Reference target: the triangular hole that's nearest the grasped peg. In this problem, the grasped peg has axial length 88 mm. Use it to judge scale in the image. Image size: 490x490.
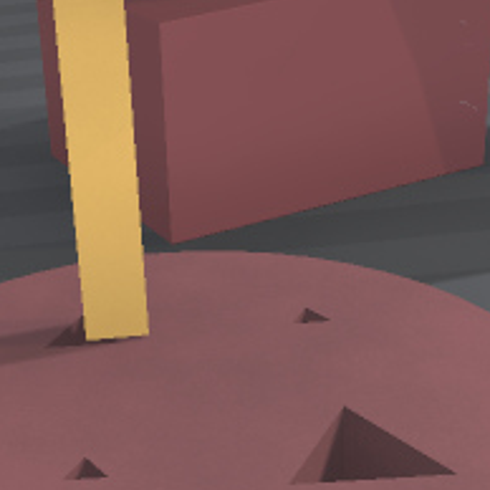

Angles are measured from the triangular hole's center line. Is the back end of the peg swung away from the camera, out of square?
Yes
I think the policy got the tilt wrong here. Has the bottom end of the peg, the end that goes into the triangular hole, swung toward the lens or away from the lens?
toward
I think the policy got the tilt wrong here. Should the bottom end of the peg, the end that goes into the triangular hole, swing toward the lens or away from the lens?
away
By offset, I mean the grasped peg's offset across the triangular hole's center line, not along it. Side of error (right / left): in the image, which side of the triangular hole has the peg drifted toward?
Right
